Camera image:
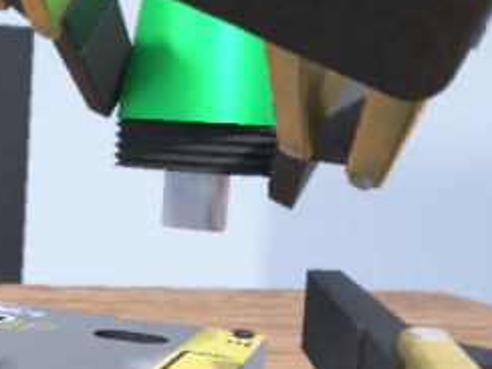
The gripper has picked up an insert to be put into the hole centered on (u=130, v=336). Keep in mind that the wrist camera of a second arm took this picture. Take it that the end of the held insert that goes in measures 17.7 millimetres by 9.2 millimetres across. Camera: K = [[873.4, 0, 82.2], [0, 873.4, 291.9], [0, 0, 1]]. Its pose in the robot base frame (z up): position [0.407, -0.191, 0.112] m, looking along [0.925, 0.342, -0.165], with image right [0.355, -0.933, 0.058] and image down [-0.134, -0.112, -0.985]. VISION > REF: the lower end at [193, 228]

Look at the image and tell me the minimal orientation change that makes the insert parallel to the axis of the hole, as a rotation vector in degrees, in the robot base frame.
[0, 1, 0]
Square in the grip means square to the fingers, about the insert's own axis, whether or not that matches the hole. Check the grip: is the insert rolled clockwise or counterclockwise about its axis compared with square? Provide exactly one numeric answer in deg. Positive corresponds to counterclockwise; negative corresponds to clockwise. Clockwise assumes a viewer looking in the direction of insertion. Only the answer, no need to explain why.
-7
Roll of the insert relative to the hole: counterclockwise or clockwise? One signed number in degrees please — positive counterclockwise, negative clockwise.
-8
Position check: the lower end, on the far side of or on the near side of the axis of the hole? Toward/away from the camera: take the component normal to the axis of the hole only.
Far side
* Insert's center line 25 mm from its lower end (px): [200, 132]
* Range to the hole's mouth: 22.6 cm
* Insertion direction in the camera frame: [-0.06, 0.98, 0.17]
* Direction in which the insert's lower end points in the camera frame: [-0.05, 0.98, 0.18]
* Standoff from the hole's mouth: 28.0 mm
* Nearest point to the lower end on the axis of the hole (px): [138, 228]
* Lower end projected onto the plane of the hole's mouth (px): [184, 331]
